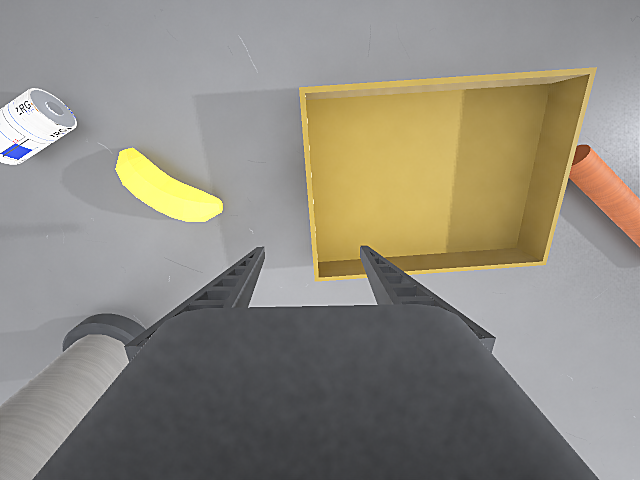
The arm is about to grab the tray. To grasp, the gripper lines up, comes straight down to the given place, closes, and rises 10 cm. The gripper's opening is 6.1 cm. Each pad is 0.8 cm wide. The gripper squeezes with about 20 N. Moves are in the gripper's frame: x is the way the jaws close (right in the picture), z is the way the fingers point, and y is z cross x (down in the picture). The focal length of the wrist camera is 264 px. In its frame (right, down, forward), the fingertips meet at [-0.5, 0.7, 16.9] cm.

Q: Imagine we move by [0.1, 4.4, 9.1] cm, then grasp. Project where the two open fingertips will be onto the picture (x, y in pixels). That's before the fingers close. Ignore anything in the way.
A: [284, 257] and [343, 256]

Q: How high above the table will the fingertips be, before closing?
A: 1.0 cm

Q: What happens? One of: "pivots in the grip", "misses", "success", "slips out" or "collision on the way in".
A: success

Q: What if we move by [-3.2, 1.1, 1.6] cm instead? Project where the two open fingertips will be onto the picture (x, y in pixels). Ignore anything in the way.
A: [224, 258] and [310, 257]

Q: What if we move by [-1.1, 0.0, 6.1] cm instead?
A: [263, 224] and [334, 223]

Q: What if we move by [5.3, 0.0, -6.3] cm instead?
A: [367, 309] and [509, 306]

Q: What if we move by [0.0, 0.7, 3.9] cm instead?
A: [273, 241] and [350, 240]

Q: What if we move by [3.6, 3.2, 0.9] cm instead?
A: [321, 287] and [405, 286]

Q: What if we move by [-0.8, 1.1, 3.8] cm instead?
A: [264, 246] and [341, 245]

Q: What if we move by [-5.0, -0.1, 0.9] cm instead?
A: [191, 246] and [284, 244]

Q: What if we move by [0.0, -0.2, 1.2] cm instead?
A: [267, 242] and [357, 241]
